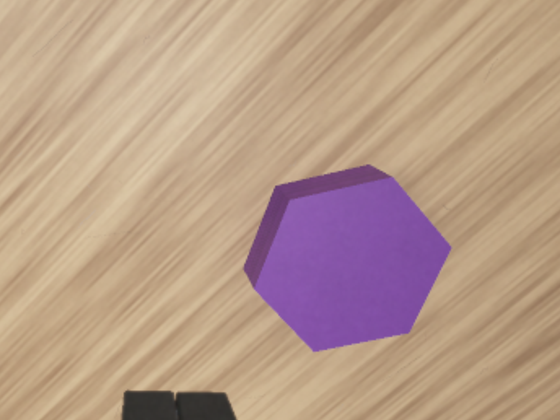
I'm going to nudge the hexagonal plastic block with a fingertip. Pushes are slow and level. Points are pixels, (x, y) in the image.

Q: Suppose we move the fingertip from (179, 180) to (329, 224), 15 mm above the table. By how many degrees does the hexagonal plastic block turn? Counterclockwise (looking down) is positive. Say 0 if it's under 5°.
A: -13
